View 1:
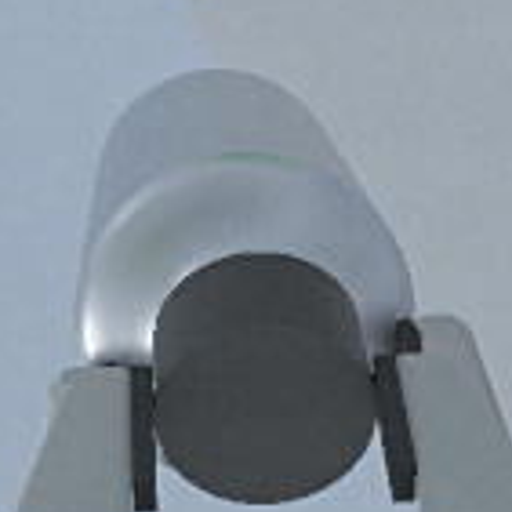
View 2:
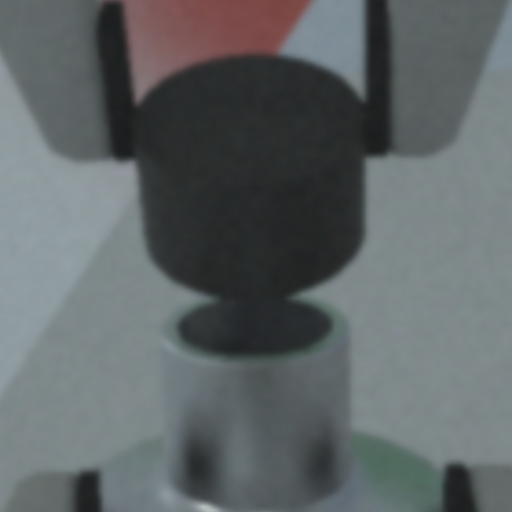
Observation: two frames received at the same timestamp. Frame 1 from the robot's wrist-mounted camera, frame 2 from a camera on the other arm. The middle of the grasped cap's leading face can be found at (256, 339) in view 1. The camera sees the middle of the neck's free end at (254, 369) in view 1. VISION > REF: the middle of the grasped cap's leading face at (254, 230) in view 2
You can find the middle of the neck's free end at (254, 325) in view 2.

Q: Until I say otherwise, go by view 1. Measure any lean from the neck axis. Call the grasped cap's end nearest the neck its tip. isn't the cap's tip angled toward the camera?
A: yes

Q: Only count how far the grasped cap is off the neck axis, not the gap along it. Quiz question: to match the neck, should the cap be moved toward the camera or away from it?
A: Away from it

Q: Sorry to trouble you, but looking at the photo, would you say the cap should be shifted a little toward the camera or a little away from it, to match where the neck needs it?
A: away

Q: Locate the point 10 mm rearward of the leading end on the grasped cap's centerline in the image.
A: (263, 394)

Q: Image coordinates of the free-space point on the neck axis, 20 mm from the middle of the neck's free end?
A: (266, 427)

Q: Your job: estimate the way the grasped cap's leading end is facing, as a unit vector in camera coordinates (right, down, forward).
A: [0.00, -0.48, 0.87]

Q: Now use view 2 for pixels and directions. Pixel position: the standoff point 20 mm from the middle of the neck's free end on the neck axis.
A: (247, 129)

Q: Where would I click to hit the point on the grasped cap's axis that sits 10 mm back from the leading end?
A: (249, 149)

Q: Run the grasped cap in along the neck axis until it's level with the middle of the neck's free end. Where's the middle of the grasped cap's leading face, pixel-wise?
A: (256, 303)

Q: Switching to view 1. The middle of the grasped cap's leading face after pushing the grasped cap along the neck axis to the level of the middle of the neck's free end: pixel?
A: (252, 320)

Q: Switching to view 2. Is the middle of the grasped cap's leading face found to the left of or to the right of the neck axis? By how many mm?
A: right, 0.3 mm
